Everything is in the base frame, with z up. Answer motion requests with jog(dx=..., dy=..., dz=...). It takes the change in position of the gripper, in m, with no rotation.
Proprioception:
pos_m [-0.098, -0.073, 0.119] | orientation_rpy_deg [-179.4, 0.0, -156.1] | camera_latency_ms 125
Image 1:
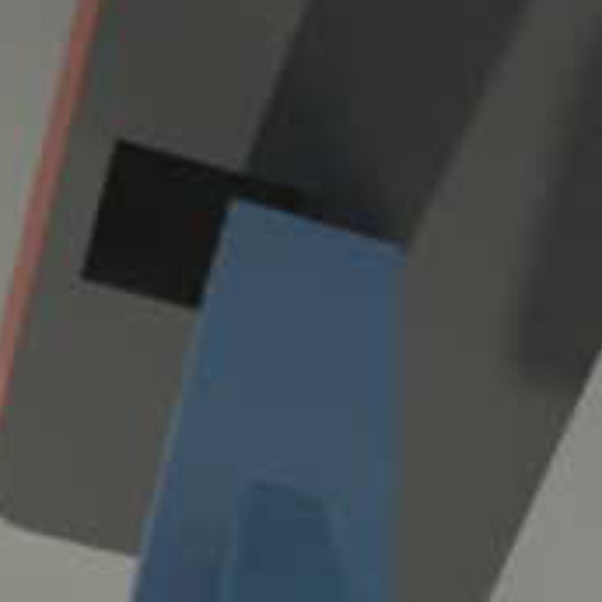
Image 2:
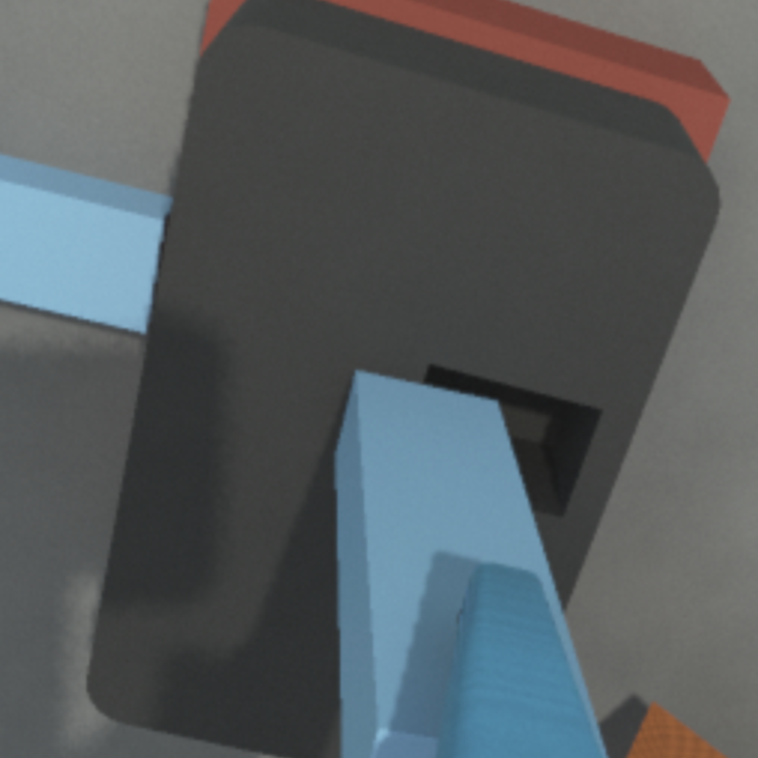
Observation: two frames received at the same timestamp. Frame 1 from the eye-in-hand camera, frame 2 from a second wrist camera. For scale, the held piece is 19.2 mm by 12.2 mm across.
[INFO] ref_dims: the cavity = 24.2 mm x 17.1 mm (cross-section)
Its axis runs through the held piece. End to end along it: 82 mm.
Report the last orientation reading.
[-179.4, 0.0, -156.1]
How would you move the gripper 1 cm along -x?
jog(dx=-0.010, dy=0.000, dz=0.000)
